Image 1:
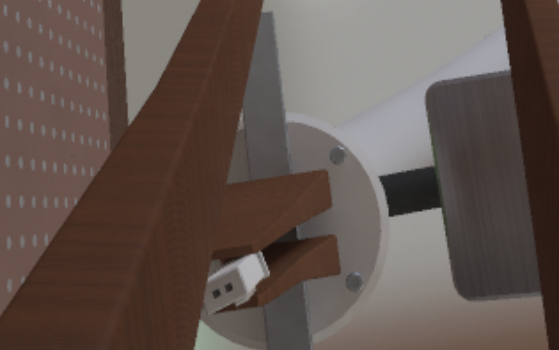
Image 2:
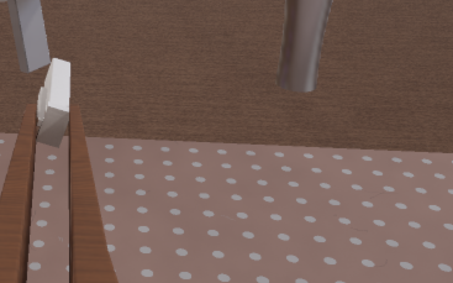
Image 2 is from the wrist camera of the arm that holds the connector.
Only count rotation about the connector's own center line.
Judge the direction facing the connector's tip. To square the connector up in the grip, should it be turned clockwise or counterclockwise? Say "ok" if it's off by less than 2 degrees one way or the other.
Clockwise

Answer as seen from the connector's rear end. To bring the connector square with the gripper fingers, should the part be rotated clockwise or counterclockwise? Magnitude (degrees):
Counterclockwise, 17 degrees
